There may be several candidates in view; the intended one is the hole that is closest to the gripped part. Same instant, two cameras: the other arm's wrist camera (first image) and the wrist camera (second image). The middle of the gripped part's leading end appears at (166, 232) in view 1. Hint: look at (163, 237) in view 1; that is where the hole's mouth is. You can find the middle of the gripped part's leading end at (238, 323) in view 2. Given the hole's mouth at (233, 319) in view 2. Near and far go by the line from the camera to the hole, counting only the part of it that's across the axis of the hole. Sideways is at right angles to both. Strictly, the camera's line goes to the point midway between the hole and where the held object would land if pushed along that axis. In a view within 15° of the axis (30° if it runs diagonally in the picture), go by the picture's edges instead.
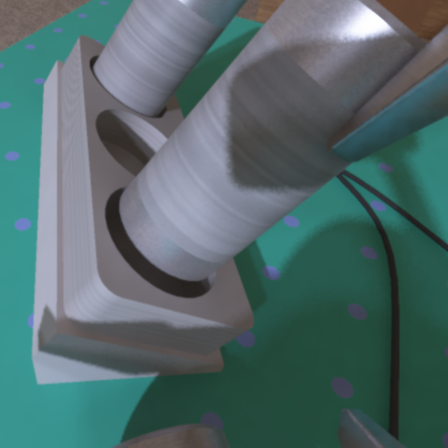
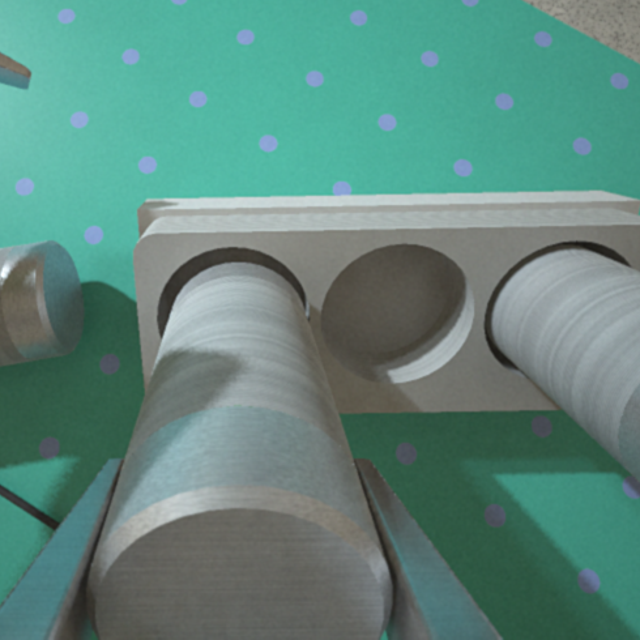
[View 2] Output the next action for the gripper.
It's lined up and straight, so slide it straight in.
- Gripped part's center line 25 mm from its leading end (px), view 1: (207, 192)
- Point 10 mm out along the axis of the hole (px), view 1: (178, 222)
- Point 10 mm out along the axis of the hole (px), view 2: (233, 333)
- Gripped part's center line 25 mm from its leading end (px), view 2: (238, 361)
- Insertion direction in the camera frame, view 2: [0.00, -0.29, 0.96]
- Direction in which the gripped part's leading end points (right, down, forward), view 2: [0.00, -0.30, 0.96]
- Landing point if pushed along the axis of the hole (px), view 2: (238, 321)
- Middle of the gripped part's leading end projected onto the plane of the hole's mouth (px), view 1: (163, 234)
